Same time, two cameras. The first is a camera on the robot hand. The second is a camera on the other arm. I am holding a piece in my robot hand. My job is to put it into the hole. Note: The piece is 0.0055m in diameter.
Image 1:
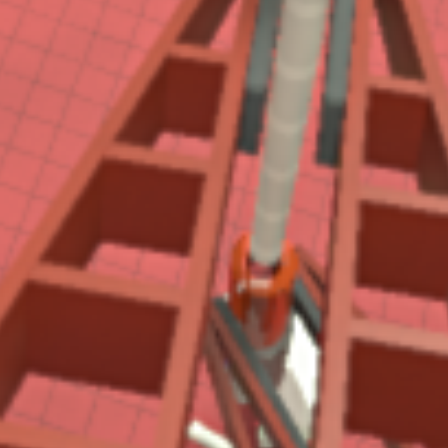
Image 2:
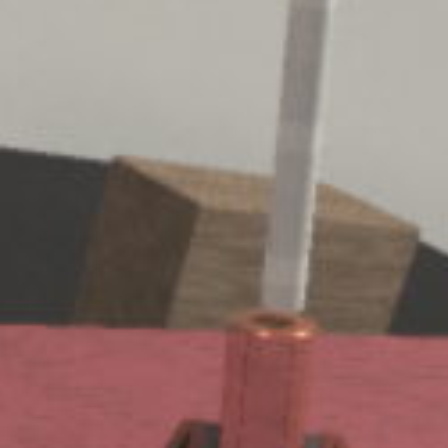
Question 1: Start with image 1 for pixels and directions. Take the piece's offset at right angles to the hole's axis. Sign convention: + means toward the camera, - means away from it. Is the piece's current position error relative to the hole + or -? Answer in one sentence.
The error is -.
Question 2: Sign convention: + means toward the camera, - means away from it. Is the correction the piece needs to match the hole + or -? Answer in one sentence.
The correction is +.
